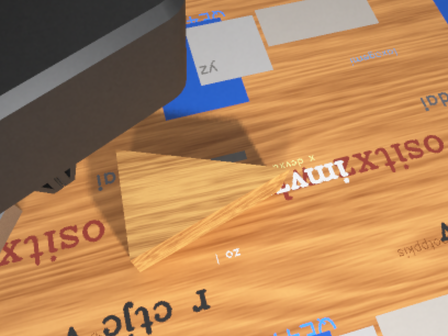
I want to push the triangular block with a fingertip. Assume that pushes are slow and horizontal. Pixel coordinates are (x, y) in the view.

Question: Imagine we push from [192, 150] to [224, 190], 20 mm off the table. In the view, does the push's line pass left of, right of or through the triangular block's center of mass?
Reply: Right of it

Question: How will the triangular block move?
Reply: It slides, and turns clockwise by about 30° (seen from above).
